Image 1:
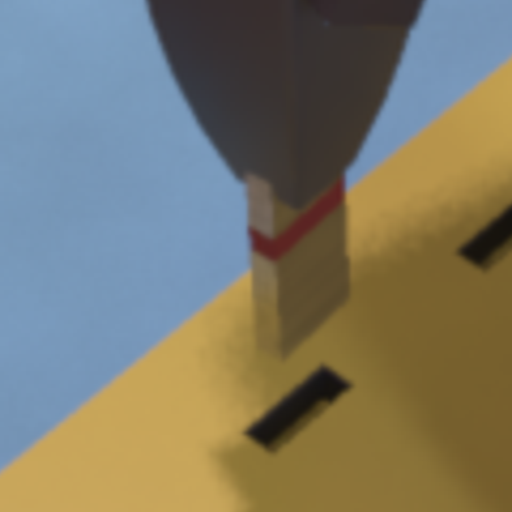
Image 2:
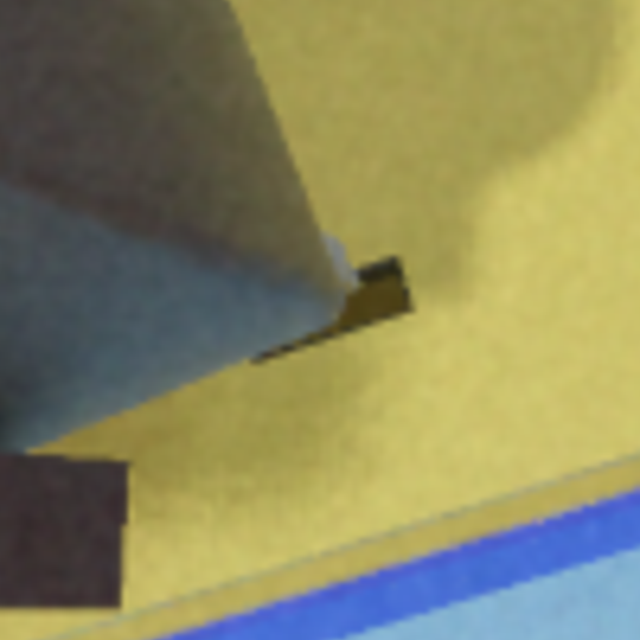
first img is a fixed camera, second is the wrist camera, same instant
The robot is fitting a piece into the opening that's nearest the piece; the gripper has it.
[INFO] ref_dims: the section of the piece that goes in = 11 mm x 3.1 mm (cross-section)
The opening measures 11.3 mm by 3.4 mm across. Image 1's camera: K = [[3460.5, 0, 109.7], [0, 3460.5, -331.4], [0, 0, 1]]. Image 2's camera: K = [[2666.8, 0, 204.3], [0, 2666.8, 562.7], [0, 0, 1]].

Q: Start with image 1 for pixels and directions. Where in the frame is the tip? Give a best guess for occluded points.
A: [303, 324]

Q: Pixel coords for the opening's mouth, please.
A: [298, 408]

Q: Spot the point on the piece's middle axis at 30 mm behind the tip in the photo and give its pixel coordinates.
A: [291, 90]

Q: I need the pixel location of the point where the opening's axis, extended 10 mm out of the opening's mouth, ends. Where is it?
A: [297, 340]

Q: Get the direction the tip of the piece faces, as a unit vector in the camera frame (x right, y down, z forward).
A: [0.07, 0.83, 0.56]

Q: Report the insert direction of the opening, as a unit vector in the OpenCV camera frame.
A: [0.04, 0.79, 0.61]

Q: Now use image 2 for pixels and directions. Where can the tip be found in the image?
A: [277, 299]

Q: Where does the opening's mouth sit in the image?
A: [324, 310]

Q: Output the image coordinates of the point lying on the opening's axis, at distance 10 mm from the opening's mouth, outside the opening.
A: [297, 287]

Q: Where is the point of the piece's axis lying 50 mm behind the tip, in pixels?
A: [64, 209]

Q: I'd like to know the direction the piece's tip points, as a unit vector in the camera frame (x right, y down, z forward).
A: [0.23, -0.01, 0.97]

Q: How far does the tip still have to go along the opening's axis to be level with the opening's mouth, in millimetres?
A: 11 mm

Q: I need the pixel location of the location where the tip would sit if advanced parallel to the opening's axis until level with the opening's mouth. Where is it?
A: [307, 322]

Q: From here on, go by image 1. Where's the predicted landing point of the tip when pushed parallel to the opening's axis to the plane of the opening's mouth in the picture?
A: [304, 398]

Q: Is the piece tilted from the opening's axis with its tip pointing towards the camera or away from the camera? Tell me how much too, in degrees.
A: Towards, 3.5 degrees

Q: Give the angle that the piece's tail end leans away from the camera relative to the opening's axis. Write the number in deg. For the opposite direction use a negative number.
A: 3.5

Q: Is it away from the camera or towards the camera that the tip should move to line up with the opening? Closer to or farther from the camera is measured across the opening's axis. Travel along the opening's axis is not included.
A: Towards

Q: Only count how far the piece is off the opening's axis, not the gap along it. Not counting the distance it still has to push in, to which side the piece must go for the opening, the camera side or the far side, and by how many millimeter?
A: To the camera side, 1 mm.

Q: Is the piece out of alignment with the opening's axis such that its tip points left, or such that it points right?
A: Right

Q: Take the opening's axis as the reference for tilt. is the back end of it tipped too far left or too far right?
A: left

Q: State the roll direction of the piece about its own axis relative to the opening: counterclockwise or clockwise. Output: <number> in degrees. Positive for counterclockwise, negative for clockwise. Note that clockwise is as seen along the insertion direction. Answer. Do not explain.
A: 4.1

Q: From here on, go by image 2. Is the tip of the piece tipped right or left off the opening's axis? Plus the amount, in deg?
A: Right, 0.4 degrees
